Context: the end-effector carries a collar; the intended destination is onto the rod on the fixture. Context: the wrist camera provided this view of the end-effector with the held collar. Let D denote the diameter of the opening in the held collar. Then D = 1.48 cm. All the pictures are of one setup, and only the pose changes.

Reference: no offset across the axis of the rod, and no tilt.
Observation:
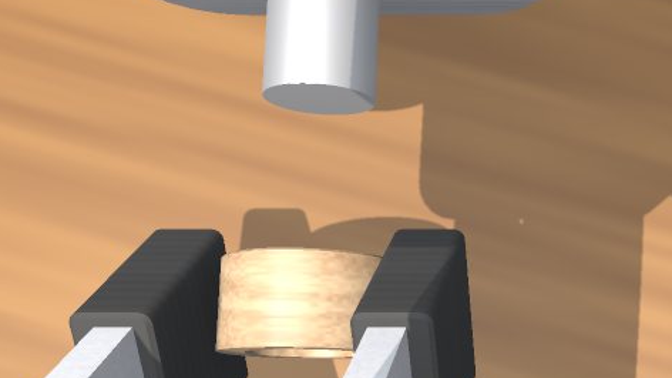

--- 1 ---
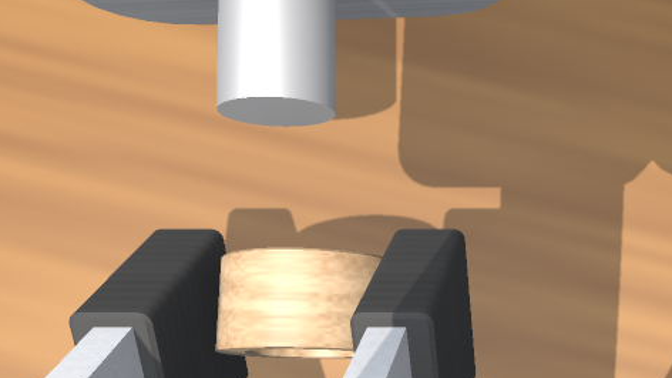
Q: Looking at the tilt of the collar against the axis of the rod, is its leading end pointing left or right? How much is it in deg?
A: 2 degrees right

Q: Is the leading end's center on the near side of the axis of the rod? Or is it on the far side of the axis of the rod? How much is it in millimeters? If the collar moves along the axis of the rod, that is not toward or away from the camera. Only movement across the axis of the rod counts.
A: 2.8 mm to the far side

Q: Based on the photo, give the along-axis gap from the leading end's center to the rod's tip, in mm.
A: 18.2

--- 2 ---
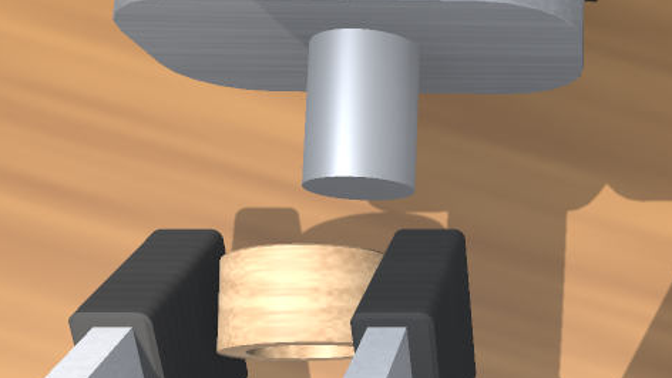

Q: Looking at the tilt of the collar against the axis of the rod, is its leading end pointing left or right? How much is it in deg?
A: 2 degrees left

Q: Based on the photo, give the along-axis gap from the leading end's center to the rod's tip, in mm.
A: 9.3

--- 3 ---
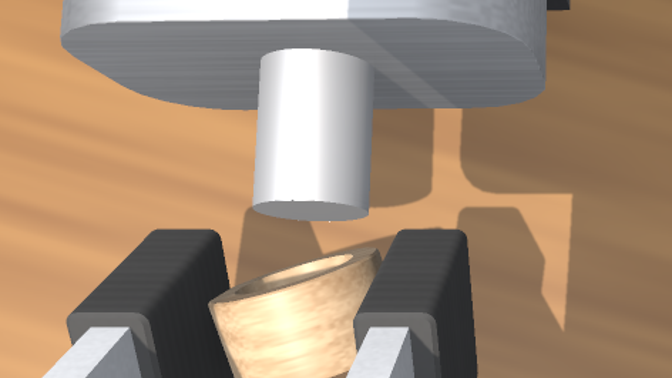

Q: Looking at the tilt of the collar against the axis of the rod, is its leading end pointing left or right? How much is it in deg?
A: 21 degrees left

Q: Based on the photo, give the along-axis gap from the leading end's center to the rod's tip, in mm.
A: 8.0

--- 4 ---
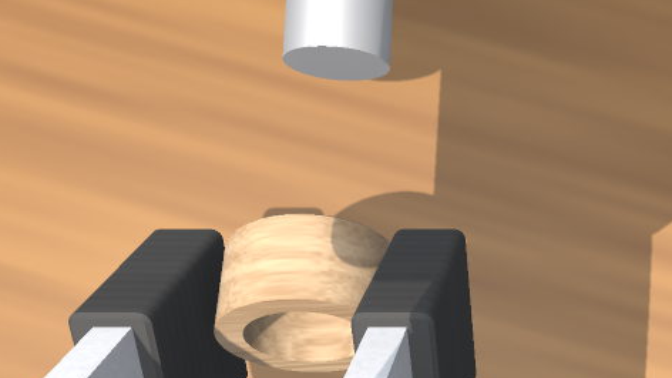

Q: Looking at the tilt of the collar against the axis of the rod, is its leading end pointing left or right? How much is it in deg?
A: 2 degrees right

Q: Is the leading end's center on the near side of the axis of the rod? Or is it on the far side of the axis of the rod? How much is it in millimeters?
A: 3.6 mm to the near side

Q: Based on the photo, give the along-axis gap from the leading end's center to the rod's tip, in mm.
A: 26.8

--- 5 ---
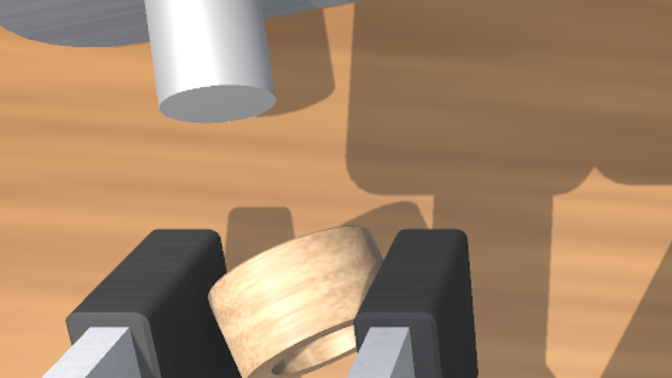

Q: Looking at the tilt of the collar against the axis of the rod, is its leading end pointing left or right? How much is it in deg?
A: 15 degrees left

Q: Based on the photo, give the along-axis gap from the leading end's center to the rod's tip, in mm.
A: 22.0

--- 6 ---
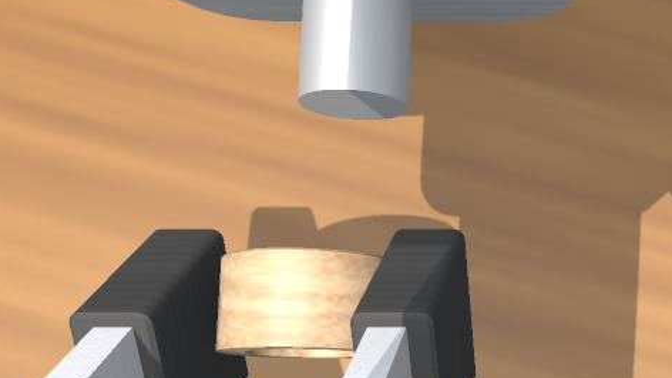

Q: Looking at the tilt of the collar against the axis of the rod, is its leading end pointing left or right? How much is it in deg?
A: 0 degrees

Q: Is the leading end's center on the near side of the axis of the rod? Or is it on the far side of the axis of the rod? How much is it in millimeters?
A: 1.3 mm to the near side

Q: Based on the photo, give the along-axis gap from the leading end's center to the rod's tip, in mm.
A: 20.9

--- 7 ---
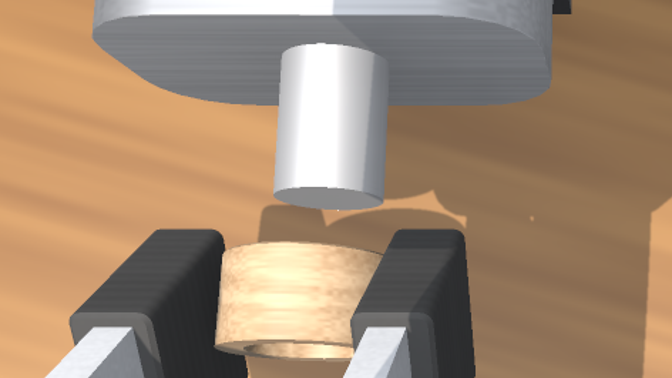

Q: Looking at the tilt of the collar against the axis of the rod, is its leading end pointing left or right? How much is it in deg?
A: 1 degree right

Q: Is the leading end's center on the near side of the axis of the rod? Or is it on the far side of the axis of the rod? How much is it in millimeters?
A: 4.6 mm to the near side

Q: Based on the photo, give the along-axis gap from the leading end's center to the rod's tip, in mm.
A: 8.9
